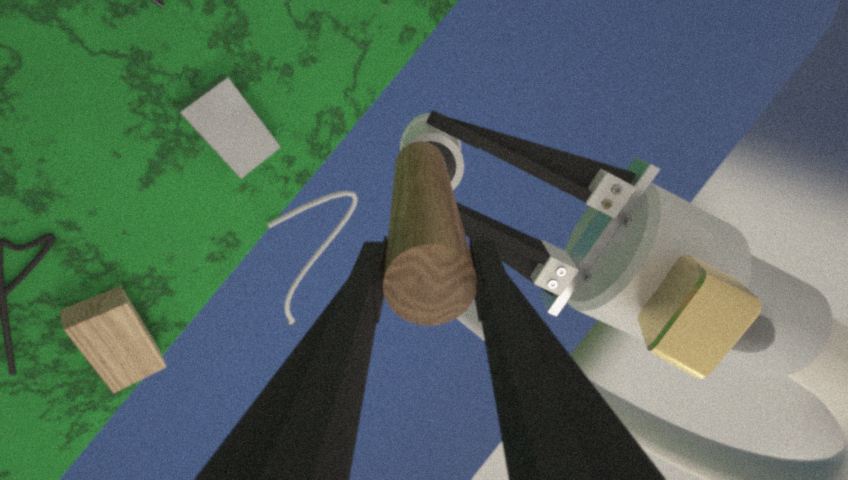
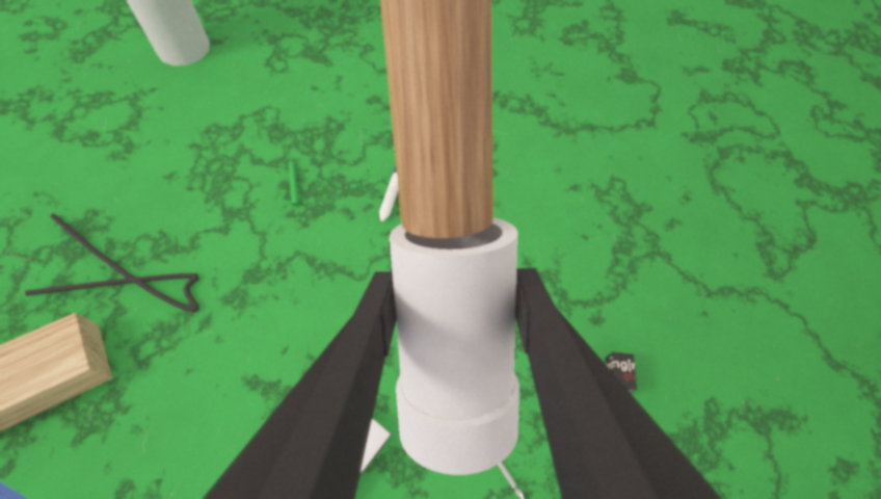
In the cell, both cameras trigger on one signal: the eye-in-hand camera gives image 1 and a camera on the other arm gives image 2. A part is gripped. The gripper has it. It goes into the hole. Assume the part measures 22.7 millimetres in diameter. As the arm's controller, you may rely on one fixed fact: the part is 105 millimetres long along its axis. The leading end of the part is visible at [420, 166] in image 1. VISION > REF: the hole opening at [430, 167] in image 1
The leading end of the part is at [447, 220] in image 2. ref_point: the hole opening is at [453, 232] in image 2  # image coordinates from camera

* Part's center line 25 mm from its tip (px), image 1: [421, 183]
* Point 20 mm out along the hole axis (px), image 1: [430, 178]
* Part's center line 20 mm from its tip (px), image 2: [443, 138]
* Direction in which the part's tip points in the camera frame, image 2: [0.05, 0.91, 0.41]
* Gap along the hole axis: 1.6 mm
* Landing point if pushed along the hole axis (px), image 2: [447, 226]
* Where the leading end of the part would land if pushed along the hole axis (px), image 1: [420, 165]

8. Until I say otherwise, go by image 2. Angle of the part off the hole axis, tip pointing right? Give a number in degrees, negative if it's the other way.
1.1

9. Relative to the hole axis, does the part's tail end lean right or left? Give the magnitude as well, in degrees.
Left, 1.1 degrees

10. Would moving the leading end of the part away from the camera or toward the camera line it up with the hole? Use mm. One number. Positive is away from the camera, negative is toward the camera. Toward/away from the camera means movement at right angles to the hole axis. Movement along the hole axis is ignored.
-4.5

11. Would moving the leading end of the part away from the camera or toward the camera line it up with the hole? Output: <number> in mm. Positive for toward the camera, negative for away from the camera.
4.5

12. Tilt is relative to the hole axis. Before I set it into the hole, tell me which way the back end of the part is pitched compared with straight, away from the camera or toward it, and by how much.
Toward the camera by 3.2°

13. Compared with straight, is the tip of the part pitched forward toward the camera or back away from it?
The tip is pitched back away from the camera.

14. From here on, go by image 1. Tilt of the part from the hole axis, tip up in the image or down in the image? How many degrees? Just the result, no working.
Up, 2.3 degrees
